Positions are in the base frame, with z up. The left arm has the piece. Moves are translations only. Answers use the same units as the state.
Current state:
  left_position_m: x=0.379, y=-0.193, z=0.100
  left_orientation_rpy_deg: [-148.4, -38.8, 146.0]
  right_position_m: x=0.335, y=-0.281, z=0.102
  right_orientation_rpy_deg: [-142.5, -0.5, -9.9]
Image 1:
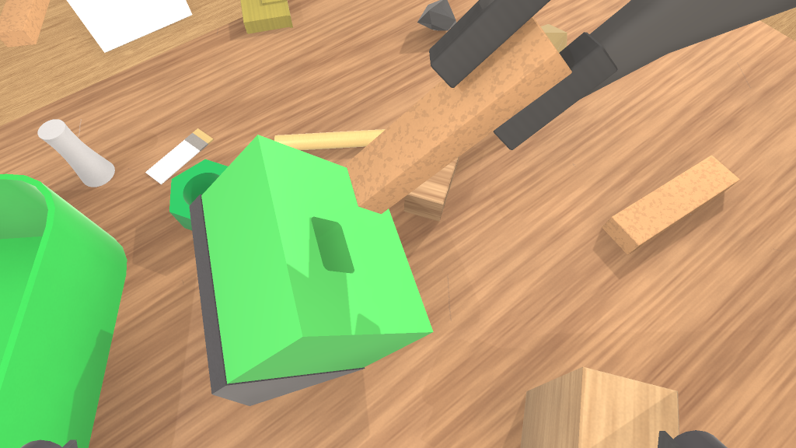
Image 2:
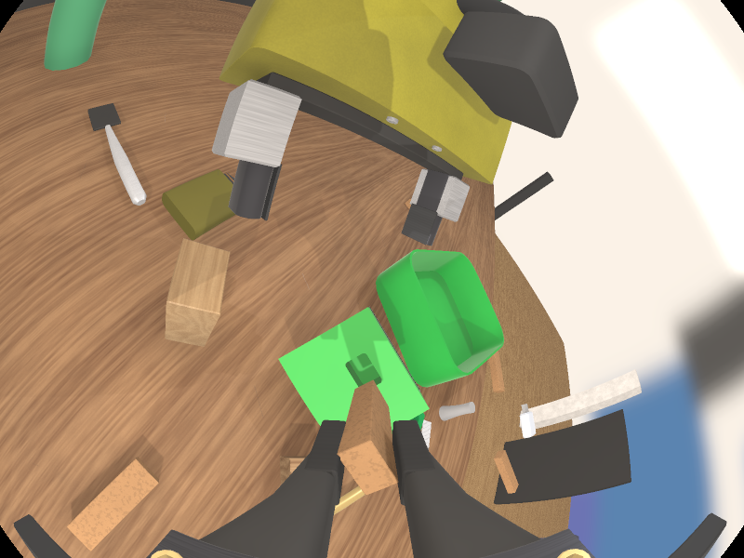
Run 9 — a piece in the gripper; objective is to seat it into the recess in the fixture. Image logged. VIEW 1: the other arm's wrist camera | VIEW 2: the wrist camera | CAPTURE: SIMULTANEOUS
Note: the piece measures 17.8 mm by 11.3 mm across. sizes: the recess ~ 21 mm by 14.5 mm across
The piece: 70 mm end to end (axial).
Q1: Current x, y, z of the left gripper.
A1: x=0.379, y=-0.193, z=0.100
